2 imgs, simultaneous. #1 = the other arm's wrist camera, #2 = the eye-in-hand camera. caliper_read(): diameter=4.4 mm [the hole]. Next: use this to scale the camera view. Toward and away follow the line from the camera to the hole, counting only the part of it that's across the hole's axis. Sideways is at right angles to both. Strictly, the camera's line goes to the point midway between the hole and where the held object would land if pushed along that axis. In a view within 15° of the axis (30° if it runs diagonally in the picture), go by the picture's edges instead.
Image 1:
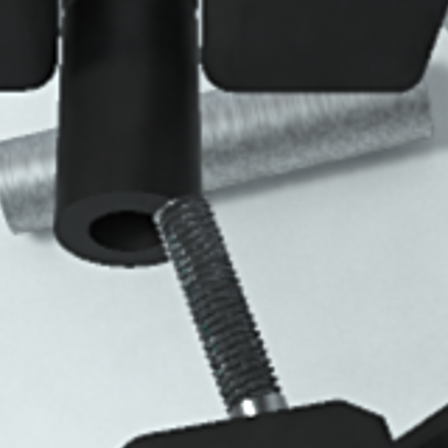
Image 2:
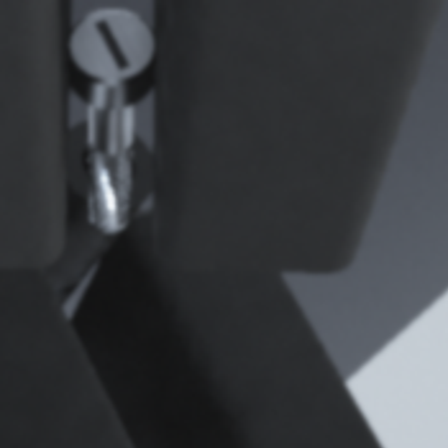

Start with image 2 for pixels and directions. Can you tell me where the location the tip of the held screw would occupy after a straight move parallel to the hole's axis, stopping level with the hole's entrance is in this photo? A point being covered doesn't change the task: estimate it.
[102, 224]
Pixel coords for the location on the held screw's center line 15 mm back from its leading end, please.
[111, 102]
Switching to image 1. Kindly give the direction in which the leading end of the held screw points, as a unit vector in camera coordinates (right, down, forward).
[-0.30, -0.86, 0.41]
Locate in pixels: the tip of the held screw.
[181, 207]
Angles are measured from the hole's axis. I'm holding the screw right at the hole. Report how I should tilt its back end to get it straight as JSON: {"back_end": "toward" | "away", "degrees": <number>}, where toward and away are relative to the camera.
{"back_end": "toward", "degrees": 8}
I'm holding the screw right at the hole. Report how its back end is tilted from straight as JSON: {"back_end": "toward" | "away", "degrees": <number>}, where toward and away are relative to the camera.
{"back_end": "away", "degrees": 8}
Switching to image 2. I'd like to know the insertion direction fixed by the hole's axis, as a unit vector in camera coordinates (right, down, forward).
[-0.33, 0.41, 0.85]
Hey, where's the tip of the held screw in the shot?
[109, 215]
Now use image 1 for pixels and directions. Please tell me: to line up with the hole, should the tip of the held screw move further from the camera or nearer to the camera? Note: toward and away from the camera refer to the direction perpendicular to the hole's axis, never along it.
further
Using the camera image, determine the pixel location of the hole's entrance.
[128, 231]
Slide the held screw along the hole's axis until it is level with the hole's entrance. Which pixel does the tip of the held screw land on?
[180, 183]
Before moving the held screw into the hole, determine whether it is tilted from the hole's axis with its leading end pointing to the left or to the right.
left
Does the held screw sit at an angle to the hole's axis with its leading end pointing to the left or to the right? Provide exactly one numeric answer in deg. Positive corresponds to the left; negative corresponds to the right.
19
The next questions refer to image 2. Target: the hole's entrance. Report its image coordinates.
[108, 163]
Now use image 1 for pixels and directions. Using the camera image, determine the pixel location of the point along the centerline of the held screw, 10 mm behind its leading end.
[249, 389]
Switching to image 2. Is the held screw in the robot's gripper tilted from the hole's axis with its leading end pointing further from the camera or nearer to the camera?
further
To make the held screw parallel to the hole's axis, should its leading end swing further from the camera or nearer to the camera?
nearer
